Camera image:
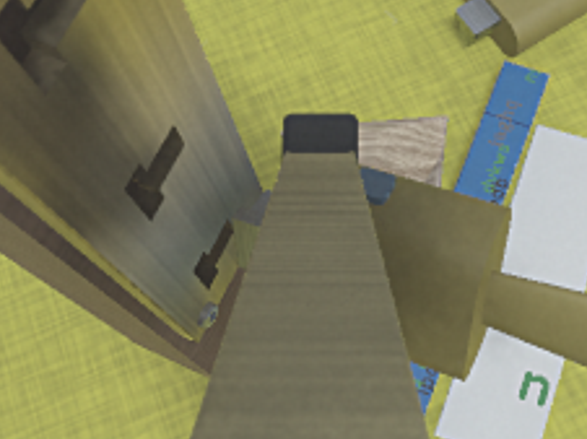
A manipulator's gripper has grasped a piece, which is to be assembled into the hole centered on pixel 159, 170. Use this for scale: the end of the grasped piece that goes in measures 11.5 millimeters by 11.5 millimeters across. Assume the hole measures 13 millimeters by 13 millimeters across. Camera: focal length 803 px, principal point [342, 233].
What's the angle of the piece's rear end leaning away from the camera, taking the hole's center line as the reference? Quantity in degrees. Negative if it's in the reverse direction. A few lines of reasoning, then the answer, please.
If it were straight, the piece would be seen about 72° from end-on
It's seen about 66° from end-on
Its rear end leans 72 - 66 = 6° closer to the camera, so its tip points farther from the camera
So: -6

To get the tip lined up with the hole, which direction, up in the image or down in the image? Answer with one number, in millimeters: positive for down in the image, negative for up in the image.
-1.9

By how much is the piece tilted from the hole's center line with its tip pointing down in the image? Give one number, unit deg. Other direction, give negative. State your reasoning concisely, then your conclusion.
Tip at [250, 220]
50 mm back along its center line: [538, 314]
If it were straight, that would be at [530, 337]
The difference has a component of 23.9 px up in the image
At about 6.45 px/mm, that's 23.9 / 6.45 = 3.7 mm
Its rear end leans asin(3.7 / 50) = 4° that way, so its tip points down in the image
So: 4

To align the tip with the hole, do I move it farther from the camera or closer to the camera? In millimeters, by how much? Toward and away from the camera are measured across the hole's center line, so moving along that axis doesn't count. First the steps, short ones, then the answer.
Tip at [250, 220], hole at [159, 170]
Gap along the axis ≈ 10.5 mm
Pushed straight in, it lands at [197, 198]
Its miss has a component of 45.9 px farther from the camera
Scale that way ≈ 2.52 px/mm
Offset = 45.9 / 2.52 = 18.2 mm
So: 18.2 mm closer

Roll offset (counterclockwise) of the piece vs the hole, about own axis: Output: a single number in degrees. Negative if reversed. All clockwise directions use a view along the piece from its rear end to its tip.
-25
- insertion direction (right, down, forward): [-0.91, -0.37, 0.20]
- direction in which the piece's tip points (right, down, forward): [-0.91, -0.29, 0.30]
